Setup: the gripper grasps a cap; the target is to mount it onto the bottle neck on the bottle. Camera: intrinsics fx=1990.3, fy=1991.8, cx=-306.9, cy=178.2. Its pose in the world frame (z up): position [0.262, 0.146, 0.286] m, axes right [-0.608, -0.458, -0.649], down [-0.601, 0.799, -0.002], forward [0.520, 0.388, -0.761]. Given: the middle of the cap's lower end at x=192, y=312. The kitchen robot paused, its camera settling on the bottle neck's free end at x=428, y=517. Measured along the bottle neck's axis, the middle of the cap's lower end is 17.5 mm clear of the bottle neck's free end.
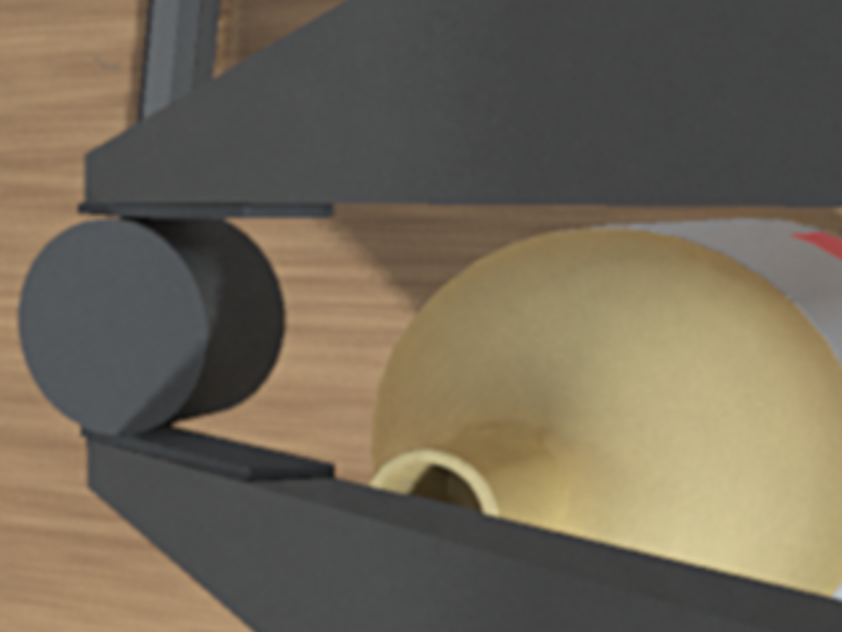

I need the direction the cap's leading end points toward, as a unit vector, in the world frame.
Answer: [-0.02, -0.06, -1.00]
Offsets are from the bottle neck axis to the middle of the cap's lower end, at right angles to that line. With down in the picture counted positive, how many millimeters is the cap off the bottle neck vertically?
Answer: -20.5 mm
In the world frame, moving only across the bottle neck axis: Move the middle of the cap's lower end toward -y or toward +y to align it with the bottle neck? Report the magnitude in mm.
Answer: +y, 6.3 mm
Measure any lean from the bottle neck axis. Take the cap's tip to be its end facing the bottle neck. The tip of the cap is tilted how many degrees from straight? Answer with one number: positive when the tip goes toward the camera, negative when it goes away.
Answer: +3°
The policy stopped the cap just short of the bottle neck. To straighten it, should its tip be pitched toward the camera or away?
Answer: Its tip should be pitched away from the camera.
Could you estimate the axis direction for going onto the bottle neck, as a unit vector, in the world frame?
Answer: [0.00, 0.00, -1.00]
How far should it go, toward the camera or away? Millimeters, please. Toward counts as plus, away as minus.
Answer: +7.6 mm
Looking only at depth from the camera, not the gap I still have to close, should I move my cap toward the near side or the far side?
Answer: Toward the near side.
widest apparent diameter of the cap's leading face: 206 px
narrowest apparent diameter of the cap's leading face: 181 px
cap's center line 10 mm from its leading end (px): x=128, y=323
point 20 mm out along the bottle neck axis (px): x=333, y=550
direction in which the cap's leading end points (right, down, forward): [0.69, -0.03, 0.73]
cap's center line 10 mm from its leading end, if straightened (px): x=134, y=319
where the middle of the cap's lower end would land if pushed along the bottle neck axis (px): x=282, y=303
